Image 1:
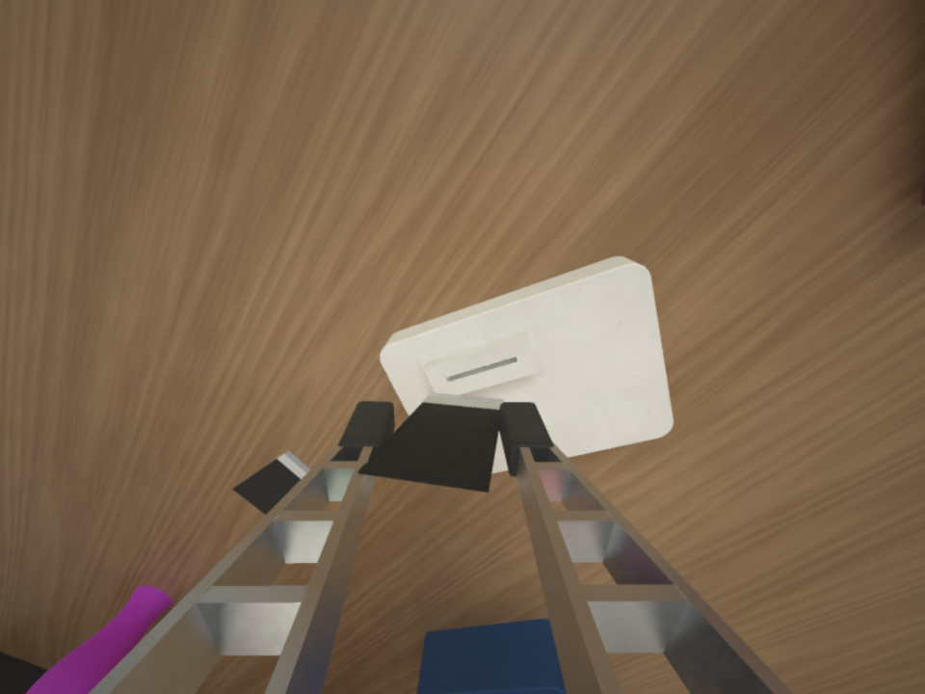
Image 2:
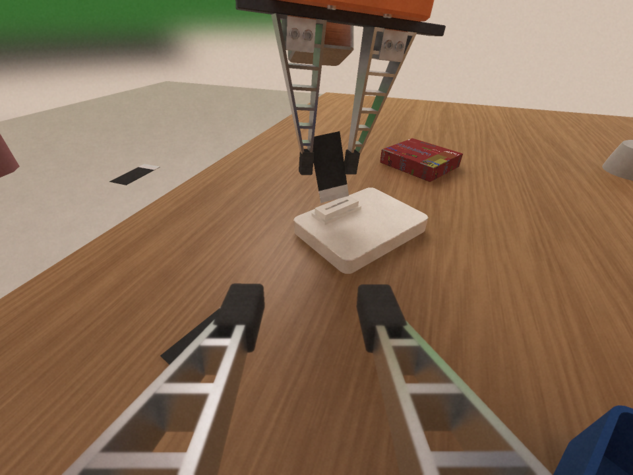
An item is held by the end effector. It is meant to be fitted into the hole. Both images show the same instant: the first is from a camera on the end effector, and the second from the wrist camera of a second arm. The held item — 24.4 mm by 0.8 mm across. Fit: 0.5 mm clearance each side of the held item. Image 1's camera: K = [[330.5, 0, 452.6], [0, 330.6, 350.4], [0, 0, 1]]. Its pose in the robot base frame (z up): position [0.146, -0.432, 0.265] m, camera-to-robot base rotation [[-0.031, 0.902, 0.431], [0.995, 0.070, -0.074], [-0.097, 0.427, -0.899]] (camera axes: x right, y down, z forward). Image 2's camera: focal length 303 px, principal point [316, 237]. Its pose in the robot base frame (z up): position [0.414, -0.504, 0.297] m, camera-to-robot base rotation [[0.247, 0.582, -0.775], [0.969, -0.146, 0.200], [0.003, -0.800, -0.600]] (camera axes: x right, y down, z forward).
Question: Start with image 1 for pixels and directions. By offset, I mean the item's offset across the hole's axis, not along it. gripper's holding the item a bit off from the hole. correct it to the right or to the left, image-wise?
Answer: to the right
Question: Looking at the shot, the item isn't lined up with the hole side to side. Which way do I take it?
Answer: Right
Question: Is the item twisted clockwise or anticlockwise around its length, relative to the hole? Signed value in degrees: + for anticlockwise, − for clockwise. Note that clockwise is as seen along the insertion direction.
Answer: -21.0
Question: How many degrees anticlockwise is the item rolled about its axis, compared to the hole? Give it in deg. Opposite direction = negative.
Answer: -21.0
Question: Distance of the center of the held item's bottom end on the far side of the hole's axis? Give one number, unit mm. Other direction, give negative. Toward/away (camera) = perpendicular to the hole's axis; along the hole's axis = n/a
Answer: 6
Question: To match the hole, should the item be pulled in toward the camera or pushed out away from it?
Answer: Pulled in
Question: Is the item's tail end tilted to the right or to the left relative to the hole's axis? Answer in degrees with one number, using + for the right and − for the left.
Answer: -6.8
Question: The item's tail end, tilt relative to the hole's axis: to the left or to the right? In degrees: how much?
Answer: 6.8 degrees left
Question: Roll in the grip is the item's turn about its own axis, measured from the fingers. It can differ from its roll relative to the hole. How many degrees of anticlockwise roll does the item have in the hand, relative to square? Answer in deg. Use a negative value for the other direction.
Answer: -1.2
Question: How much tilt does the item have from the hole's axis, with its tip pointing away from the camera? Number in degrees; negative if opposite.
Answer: 15.5
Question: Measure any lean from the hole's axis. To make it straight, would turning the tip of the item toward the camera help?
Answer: Yes
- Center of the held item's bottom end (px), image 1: [466, 397]
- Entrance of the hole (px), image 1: [480, 370]
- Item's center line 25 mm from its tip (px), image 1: [451, 425]
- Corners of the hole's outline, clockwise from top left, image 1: [445, 378], [515, 357], [517, 362], [447, 382]
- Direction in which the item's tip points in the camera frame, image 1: [0.20, -0.16, 0.97]
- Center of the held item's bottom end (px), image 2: [334, 199]
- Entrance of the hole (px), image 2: [337, 204]
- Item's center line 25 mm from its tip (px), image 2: [330, 169]
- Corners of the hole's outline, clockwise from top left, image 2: [324, 208], [347, 199], [348, 200], [326, 209]
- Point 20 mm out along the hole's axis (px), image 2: [338, 183]
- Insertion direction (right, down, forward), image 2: [0.00, 0.80, 0.60]
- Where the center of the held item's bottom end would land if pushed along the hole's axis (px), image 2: [334, 208]
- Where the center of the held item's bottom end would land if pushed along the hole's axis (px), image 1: [468, 383]
